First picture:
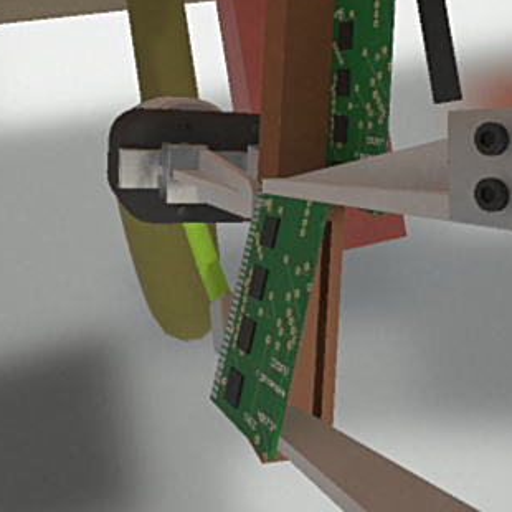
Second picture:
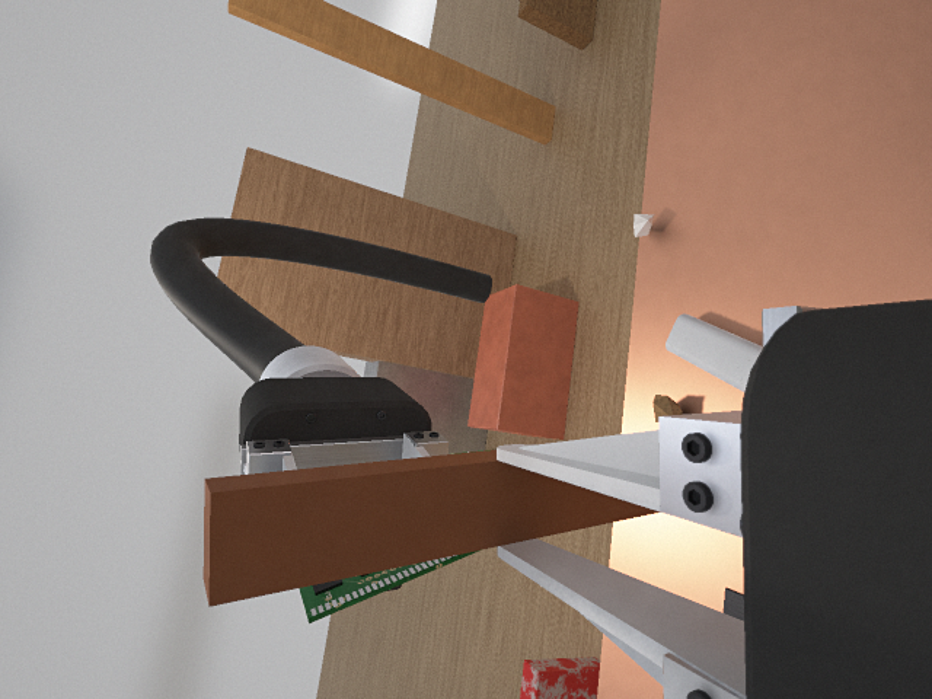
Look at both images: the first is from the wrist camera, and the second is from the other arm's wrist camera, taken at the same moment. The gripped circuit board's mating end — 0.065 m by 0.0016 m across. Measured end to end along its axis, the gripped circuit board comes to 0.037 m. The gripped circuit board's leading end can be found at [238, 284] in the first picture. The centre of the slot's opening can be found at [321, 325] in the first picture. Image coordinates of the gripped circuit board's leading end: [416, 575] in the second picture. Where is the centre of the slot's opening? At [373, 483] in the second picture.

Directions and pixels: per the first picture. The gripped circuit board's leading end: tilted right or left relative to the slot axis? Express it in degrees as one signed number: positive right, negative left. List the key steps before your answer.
Leading end at [238, 284]
30 mm back along its center line: [288, 311]
If it were straight, that would be at [276, 322]
The difference has a component of 12.5 px right
At about 3.8 px/mm, that's 12.5 / 3.8 = 3.3 mm
Its back end leans asin(3.3 / 30) = 6° that way, so its leading end points left
Final answer: -6
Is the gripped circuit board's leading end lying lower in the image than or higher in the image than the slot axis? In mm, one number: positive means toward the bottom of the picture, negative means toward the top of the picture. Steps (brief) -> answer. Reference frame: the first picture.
Leading end at [238, 284], slot at [321, 325]
Gap along the axis ≈ 5.4 mm
Pushed straight in, it lands at [232, 279]
Its miss has a component of 55.1 px toward the top of the picture
Scale that way ≈ 3.18 px/mm
Offset = 55.1 / 3.18 = 17.3 mm
Final answer: -17.3
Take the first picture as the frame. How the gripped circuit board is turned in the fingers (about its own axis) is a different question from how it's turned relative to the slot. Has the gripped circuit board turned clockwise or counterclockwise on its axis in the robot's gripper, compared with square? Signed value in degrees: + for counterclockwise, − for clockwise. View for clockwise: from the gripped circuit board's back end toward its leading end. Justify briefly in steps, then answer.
Across its leading end, its midline runs from [212, 394] to [262, 180]
Square in the fingers, that would run from [236, 394] to [240, 177]
So it's rolled about 14° clockwise
Final answer: -14
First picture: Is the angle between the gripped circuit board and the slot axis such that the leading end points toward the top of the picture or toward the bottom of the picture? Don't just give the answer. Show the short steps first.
Leading end at [238, 284]
30 mm back along its center line: [288, 311]
If it were straight, that would be at [276, 322]
The difference has a component of 9.6 px toward the top of the picture
At about 4.0 px/mm, that's 9.6 / 4.0 = 2.4 mm
Its back end leans asin(2.4 / 30) = 5° that way, so its leading end points toward the bottom of the picture
Final answer: Down
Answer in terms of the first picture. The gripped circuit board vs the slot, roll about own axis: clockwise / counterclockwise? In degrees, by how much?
14° clockwise
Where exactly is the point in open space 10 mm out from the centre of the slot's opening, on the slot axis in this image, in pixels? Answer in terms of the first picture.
[336, 337]
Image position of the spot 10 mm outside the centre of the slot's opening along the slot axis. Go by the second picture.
[361, 477]
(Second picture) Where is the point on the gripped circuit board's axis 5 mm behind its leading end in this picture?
[411, 568]
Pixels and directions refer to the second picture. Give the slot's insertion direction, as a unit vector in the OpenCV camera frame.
[0.50, -0.04, -0.86]
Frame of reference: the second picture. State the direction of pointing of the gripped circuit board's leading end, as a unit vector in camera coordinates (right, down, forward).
[0.42, 0.07, -0.90]
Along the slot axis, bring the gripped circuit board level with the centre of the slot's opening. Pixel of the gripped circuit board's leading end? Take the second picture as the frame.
[424, 581]
